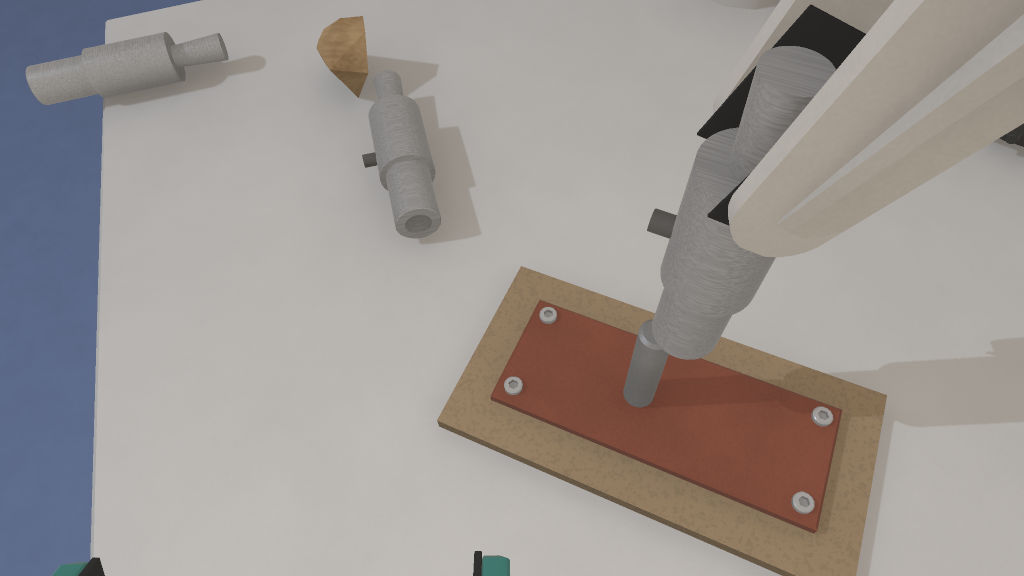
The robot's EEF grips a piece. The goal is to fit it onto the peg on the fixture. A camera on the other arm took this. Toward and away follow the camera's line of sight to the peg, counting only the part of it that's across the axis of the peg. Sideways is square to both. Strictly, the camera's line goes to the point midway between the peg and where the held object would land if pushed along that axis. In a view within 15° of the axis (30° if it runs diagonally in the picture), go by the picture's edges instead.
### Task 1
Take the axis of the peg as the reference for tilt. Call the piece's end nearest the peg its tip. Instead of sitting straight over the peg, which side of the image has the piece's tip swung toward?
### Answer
Left

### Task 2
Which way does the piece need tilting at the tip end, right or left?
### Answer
Right

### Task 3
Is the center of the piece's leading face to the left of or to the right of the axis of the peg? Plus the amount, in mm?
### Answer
right, 6.5 mm

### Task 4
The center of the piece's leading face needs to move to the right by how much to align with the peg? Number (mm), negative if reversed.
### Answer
-6.5

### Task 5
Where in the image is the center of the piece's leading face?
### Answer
(684, 330)

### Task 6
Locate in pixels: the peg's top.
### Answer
(657, 332)

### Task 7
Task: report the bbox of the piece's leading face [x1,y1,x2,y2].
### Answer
[651, 303, 717, 360]

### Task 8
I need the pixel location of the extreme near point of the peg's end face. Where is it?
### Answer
(653, 343)

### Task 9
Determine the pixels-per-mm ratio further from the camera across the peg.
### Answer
3.3

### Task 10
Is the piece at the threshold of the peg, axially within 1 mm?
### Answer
yes

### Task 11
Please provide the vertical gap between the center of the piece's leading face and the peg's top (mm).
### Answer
0.9 mm

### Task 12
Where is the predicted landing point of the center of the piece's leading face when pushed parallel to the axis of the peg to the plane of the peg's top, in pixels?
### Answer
(684, 332)

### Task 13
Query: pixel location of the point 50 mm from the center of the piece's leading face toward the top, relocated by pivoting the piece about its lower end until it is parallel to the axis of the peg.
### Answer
(732, 203)
